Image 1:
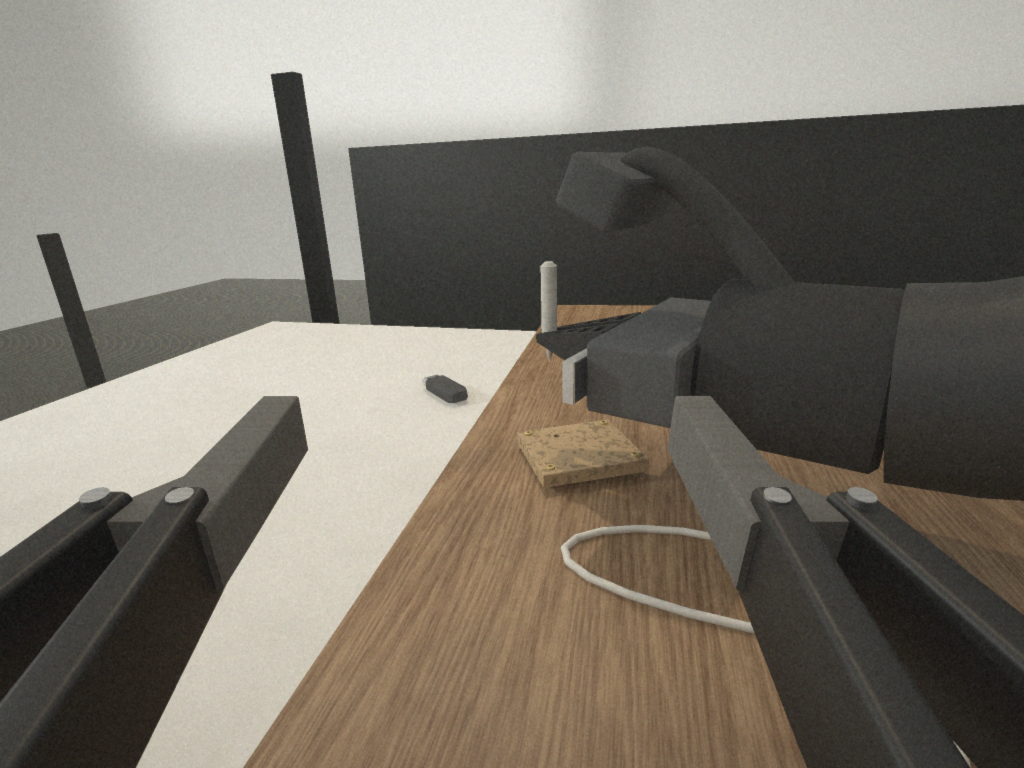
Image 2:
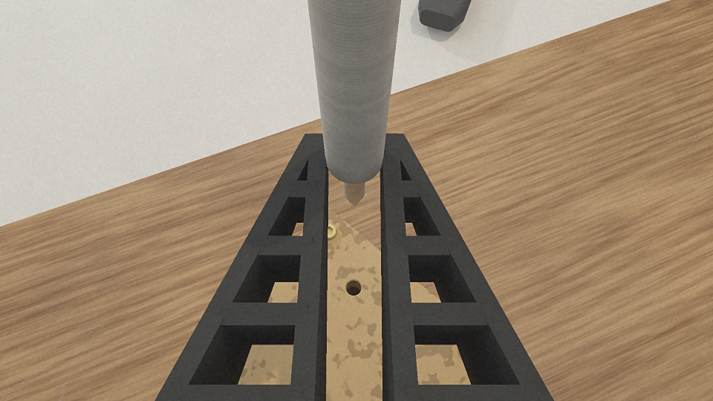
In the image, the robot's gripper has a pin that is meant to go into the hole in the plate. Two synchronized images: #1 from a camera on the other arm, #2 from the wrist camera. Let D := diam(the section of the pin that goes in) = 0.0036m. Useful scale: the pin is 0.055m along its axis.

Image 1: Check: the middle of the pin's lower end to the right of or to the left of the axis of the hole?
left
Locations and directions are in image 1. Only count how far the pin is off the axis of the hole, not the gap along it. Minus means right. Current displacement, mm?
3.7 mm
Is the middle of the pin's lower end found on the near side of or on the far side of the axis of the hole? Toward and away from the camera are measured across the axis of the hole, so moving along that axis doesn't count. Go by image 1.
far side
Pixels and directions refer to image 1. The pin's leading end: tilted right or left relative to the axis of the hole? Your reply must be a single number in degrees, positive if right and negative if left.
0
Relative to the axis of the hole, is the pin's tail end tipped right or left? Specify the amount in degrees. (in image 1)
0°
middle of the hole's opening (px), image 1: (557, 435)
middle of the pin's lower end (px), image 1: (549, 362)
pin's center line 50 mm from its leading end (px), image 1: (548, 271)
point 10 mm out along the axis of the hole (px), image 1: (557, 419)
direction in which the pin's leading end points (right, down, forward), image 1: [0.04, 0.93, 0.36]
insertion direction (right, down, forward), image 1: [0.04, 0.93, 0.36]
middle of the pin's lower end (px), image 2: (354, 204)
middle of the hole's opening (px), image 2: (353, 287)
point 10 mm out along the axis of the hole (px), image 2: (353, 277)
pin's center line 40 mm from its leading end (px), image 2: (354, 46)
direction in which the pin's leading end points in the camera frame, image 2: [0.00, 0.42, 0.91]
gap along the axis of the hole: 43.9 mm
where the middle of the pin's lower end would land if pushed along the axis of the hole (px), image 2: (354, 271)
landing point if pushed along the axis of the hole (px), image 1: (550, 433)
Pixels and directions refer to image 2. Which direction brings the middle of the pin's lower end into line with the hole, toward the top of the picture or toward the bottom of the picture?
down
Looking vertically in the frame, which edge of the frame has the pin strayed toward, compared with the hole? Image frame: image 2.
The top edge
